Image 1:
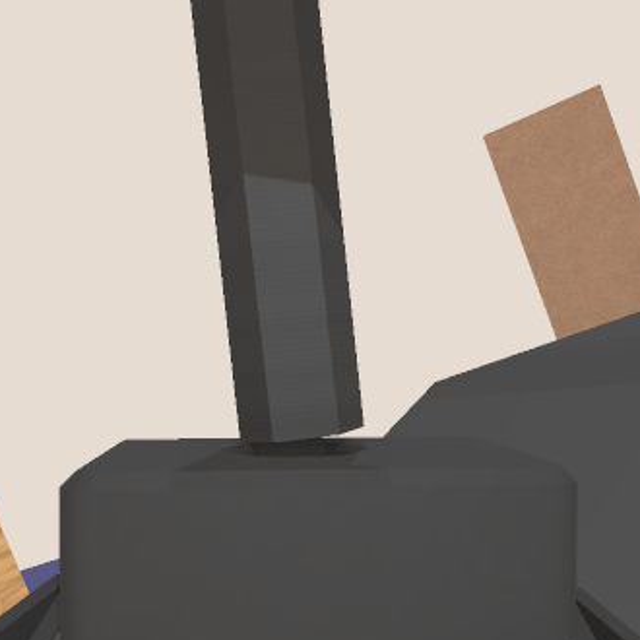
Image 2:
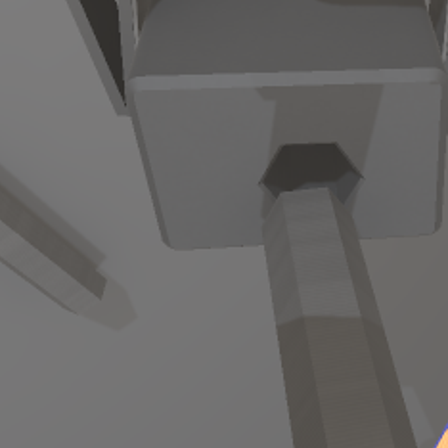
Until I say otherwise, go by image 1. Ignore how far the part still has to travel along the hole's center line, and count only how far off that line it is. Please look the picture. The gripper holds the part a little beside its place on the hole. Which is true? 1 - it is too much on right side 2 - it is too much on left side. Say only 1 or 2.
1
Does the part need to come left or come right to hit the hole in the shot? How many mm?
Left, 0.7 mm
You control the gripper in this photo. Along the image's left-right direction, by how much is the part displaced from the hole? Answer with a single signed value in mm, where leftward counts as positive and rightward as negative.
-0.7 mm
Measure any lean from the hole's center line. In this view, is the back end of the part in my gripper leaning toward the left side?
Yes
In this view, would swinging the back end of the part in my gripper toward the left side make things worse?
Yes
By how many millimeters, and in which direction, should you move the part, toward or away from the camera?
6.3 mm toward the camera
